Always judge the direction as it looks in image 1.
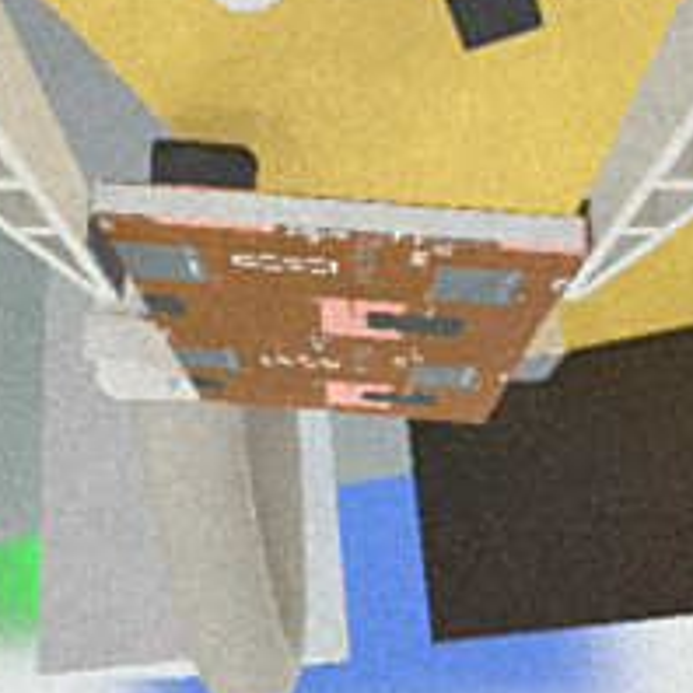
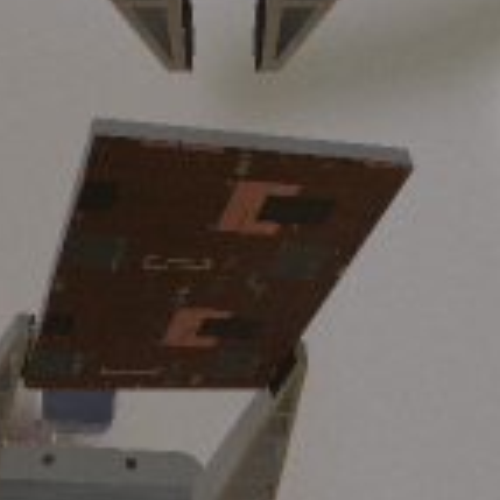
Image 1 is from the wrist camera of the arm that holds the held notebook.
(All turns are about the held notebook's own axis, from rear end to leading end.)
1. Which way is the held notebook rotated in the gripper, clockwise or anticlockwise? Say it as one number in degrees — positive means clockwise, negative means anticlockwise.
5
